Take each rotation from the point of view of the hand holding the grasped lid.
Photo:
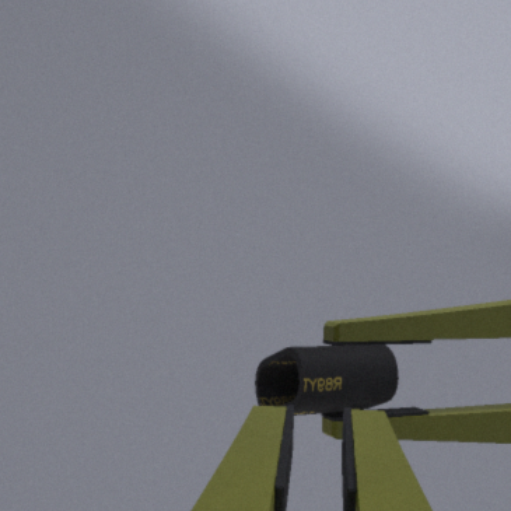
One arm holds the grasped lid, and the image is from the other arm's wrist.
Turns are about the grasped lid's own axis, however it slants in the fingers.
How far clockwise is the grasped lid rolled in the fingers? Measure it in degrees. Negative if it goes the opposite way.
19

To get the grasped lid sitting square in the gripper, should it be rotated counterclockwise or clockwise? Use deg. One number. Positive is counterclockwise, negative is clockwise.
19
